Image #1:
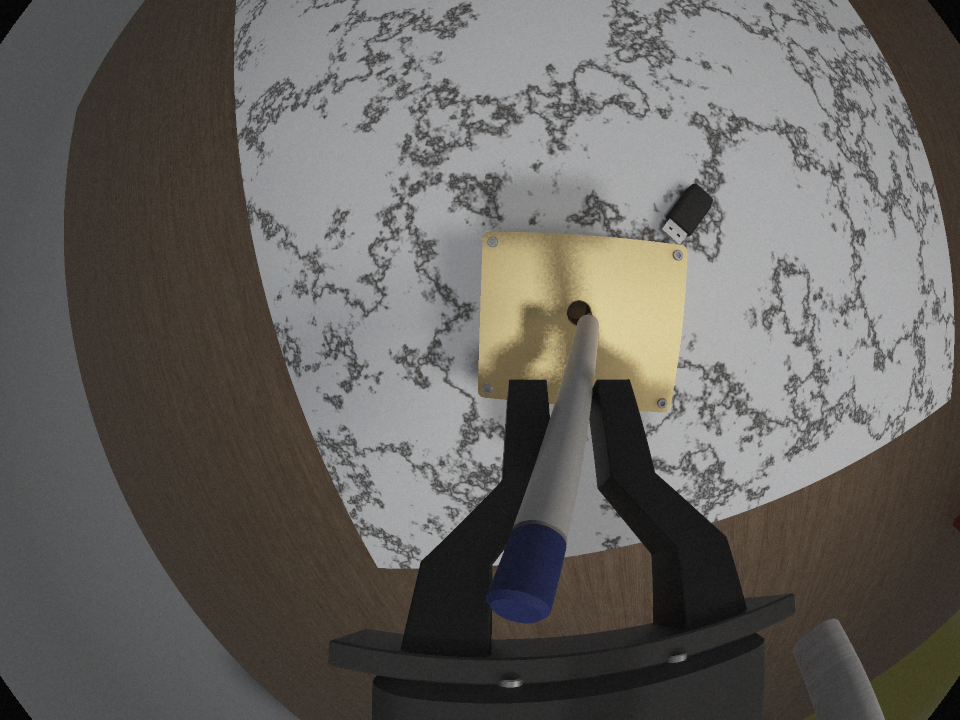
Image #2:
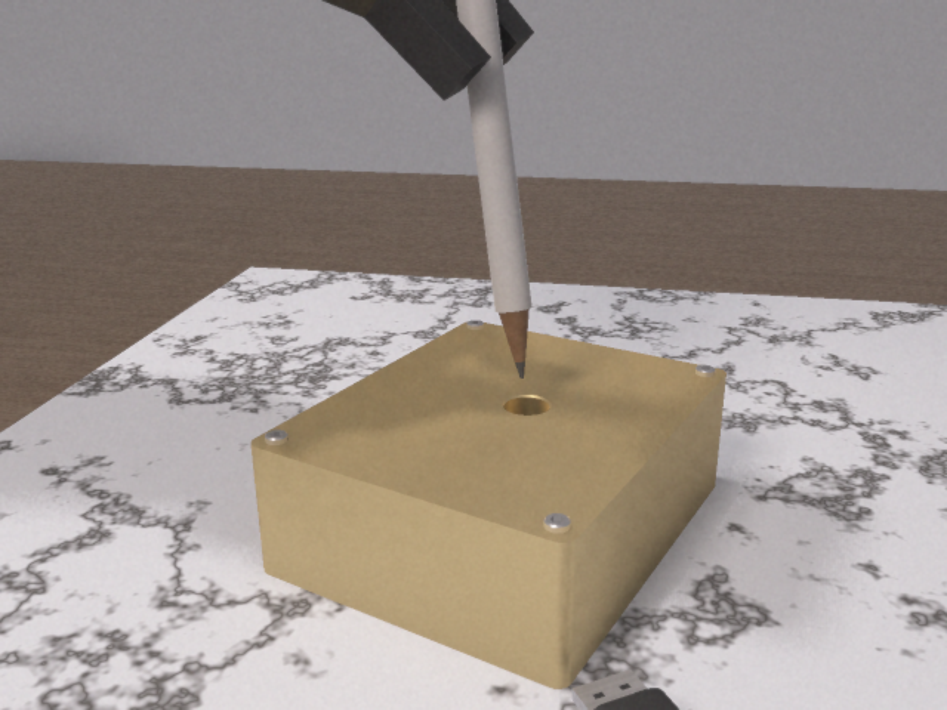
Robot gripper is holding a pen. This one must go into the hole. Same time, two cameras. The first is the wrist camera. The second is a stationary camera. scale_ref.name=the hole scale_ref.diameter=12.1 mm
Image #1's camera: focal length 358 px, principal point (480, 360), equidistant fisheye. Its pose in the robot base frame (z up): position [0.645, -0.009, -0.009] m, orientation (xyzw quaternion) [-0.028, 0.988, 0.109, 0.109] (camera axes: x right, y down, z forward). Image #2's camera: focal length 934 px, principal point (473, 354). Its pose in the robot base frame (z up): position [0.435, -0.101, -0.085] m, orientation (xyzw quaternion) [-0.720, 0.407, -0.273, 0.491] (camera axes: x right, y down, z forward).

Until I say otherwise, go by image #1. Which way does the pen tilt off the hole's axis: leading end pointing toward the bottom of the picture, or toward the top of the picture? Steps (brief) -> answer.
Leading end at (590, 313)
50 mm back along its center line: (583, 354)
If it were straight, that would be at (602, 325)
The difference has a component of 30.2 px toward the bottom of the picture
At about 2.92 px/mm, that's 30.2 / 2.92 = 10.3 mm
Its tail end leans asin(10.3 / 50) = 12° that way, so its leading end points toward the top of the picture
Answer: Up

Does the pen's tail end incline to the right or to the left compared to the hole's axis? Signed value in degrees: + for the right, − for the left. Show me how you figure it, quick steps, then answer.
Leading end at (590, 313)
50 mm back along its center line: (583, 354)
If it were straight, that would be at (602, 325)
The difference has a component of 17.4 px to the left
At about 2.89 px/mm, that's 17.4 / 2.89 = 6.0 mm
Its tail end leans asin(6.0 / 50) = 7° that way, so its leading end points to the right
Answer: -7

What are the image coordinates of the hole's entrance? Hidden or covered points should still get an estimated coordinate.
(578, 313)

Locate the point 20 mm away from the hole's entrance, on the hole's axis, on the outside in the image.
(581, 316)

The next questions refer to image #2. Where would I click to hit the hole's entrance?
(526, 404)

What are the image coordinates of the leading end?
(522, 378)

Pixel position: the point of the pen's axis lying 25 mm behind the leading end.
(510, 282)

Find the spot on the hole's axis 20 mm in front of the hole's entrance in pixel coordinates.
(527, 334)

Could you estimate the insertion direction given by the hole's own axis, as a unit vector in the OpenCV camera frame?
[0.01, 0.93, 0.37]

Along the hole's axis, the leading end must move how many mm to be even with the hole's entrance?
9.7 mm

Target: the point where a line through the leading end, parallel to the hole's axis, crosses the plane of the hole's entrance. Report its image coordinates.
(521, 412)

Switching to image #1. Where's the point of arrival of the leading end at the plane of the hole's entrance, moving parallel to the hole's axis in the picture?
(588, 311)
